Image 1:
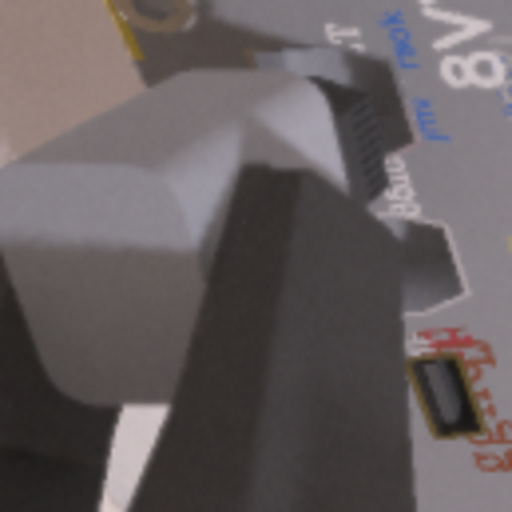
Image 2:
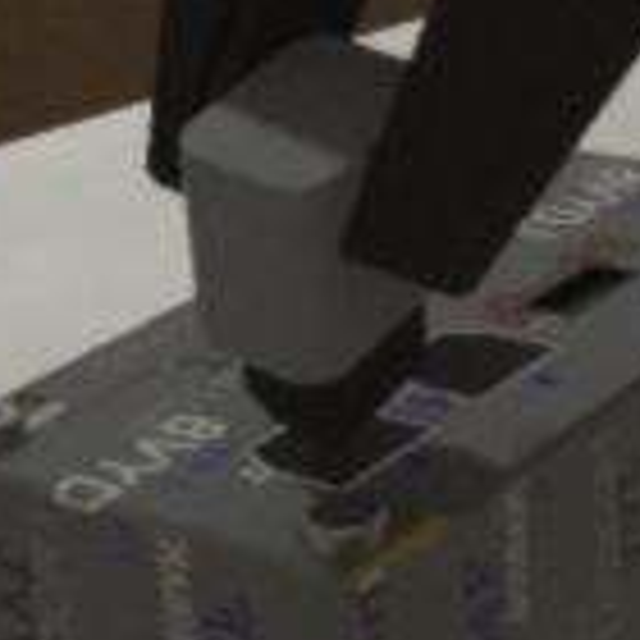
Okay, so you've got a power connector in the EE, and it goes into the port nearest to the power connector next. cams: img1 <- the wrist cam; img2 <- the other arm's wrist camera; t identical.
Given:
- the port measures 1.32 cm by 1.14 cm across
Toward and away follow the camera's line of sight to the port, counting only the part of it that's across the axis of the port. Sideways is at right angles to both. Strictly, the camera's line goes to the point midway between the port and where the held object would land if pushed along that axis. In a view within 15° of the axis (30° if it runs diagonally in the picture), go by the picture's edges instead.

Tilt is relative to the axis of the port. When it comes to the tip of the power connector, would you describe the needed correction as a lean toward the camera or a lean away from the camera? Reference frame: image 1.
Toward
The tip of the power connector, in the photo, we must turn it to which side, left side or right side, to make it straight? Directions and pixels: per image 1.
left
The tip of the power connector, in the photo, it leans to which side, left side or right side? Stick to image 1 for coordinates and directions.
right
